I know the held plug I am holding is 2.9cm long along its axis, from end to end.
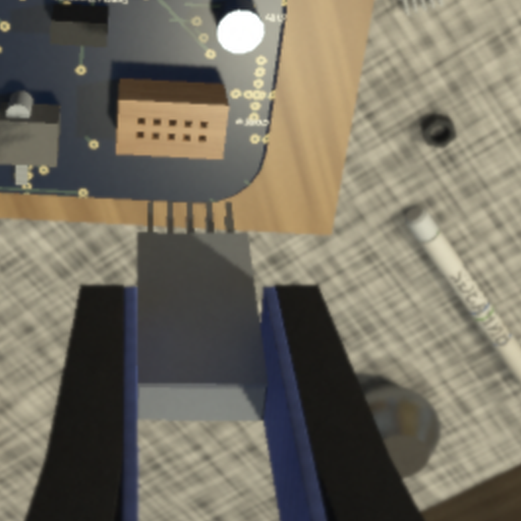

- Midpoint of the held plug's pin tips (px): (188,210)
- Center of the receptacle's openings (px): (171,130)
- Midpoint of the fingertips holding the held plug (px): (197,333)
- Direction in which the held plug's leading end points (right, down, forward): [0.01, -0.55, 0.83]
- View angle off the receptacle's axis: 30°
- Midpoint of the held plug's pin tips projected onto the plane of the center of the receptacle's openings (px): (177,102)

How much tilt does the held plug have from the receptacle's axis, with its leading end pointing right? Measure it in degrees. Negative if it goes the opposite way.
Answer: 1

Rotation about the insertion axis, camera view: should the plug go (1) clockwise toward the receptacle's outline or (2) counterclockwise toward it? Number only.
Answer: 1

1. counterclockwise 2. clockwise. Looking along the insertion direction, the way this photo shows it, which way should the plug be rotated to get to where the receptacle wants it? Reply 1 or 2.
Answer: 2

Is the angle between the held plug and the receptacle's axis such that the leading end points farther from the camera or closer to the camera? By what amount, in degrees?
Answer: 9° closer

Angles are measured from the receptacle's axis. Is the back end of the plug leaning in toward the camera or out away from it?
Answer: away

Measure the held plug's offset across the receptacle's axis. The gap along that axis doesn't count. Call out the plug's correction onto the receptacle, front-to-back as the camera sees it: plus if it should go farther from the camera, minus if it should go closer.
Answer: +5 mm

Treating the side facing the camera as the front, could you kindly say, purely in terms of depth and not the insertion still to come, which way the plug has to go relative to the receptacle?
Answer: Toward the back
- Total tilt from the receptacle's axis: 9°
